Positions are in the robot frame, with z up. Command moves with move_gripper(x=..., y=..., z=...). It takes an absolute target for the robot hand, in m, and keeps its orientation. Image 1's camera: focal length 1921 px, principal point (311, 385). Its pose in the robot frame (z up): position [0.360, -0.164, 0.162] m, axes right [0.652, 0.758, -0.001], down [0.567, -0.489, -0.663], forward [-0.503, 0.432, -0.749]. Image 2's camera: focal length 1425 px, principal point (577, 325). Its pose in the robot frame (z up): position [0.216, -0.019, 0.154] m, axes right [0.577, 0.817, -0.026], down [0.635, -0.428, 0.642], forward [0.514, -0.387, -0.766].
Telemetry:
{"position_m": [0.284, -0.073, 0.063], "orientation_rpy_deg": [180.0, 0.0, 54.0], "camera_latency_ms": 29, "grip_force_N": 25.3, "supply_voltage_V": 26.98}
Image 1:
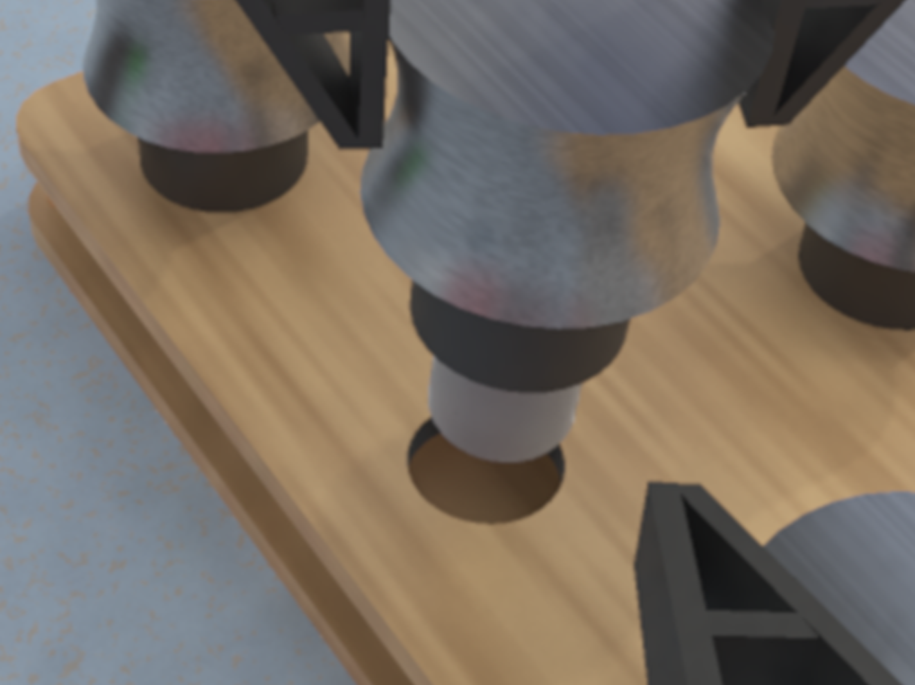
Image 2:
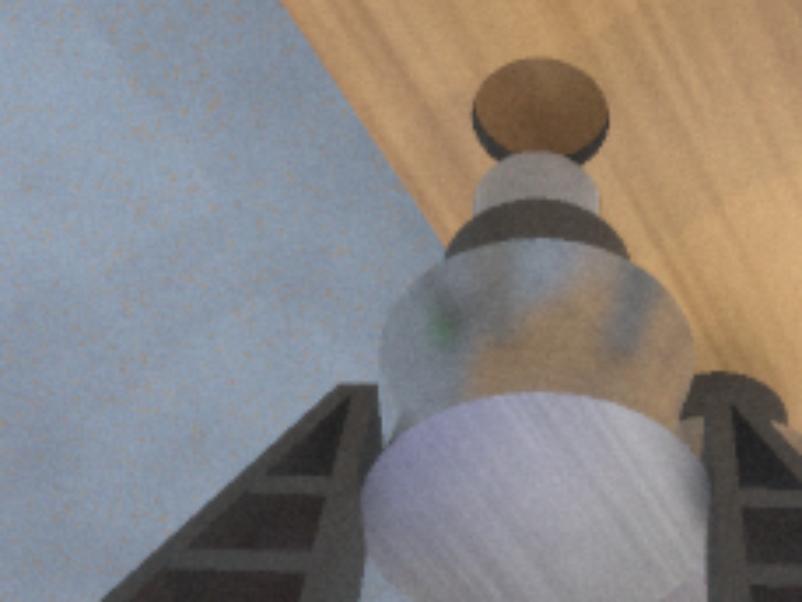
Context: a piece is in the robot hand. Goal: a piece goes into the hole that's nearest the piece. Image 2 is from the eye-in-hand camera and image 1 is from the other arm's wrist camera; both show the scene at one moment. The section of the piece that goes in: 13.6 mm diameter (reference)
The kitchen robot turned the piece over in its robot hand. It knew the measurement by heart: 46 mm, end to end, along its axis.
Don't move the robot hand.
move_gripper(x=0.284, y=-0.073, z=0.063)
